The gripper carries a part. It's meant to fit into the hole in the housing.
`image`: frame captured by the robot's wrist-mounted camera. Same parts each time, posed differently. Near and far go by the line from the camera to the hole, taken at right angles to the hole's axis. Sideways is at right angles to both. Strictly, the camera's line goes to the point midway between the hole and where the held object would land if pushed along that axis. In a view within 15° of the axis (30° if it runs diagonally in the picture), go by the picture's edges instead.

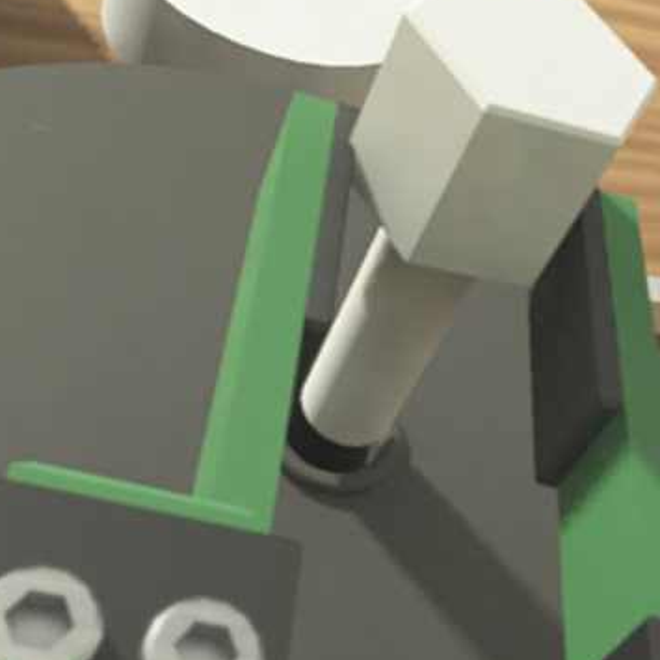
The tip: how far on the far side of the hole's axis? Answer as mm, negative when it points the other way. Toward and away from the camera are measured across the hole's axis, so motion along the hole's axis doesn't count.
0.3
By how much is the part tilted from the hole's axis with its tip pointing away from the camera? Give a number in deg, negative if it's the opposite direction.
0.5
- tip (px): (347, 406)
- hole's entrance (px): (334, 425)
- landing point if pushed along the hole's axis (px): (338, 424)

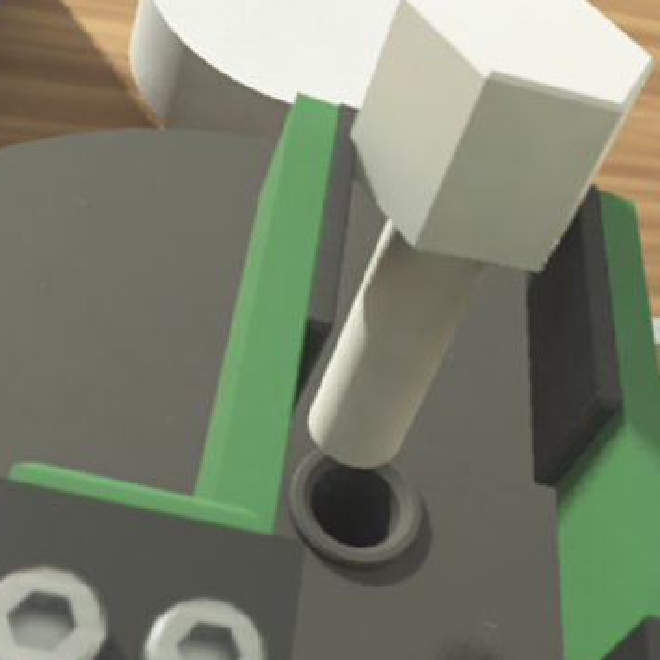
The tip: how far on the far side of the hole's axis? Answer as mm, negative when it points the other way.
-2.2
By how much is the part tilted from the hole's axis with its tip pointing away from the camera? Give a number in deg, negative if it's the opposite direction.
-7.1
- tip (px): (355, 429)
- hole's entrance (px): (359, 500)
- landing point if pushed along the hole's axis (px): (318, 495)

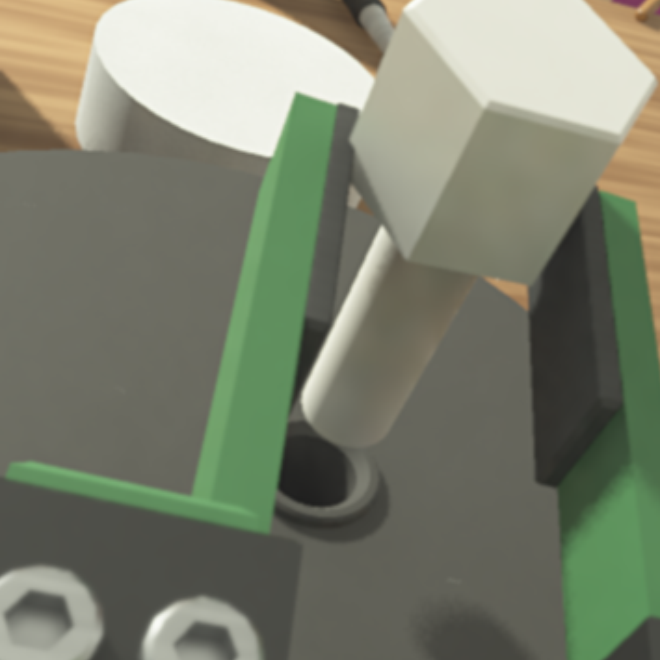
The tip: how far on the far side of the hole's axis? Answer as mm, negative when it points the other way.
-1.9
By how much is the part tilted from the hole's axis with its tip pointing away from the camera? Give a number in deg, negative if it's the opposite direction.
8.5
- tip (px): (347, 408)
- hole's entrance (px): (314, 463)
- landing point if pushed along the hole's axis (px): (316, 477)

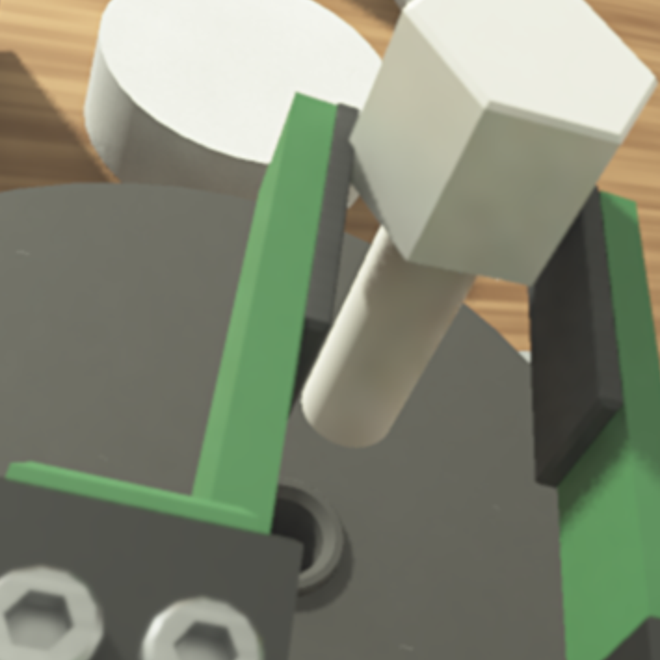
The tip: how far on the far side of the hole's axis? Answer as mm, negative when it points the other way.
0.0
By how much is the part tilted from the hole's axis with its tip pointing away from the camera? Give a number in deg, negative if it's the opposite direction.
0.0
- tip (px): (347, 408)
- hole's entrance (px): (283, 531)
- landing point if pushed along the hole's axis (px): (283, 531)
